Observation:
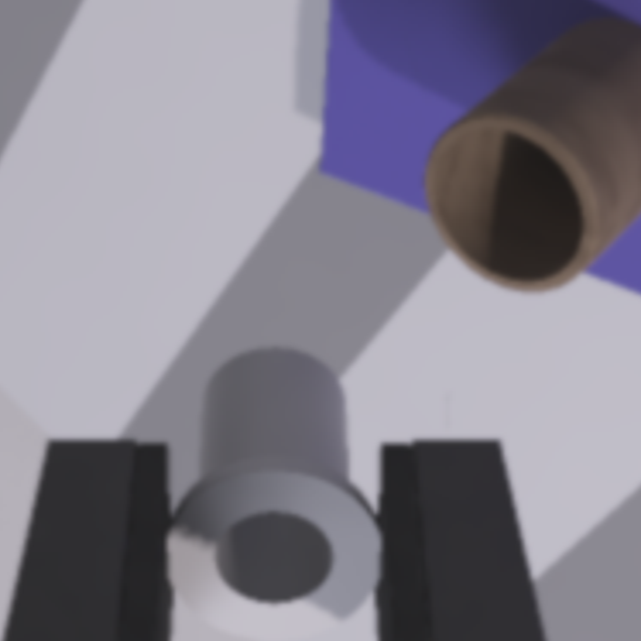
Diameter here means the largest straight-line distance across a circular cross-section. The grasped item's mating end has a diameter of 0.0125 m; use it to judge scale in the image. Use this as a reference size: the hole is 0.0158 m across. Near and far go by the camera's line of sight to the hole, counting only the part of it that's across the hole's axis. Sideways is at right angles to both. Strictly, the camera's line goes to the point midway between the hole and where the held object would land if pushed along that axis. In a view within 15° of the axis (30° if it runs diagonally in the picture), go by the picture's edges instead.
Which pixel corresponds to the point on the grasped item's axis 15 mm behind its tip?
x=274, y=513
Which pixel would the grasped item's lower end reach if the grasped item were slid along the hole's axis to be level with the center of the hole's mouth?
x=450, y=250
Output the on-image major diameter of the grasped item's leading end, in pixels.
144 px
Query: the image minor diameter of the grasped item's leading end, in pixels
118 px
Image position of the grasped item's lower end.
x=274, y=407
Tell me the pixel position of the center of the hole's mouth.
x=507, y=206
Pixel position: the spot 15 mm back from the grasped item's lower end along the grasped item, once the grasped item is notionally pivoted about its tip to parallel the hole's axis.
x=171, y=499
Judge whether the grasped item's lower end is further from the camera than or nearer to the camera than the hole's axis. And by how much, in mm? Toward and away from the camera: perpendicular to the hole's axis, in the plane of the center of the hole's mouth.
Further, 8.8 mm
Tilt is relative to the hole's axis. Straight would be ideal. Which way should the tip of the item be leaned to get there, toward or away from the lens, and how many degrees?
Toward the lens, 24°
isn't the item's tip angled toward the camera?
no
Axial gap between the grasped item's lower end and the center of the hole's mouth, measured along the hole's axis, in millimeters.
30.5 mm
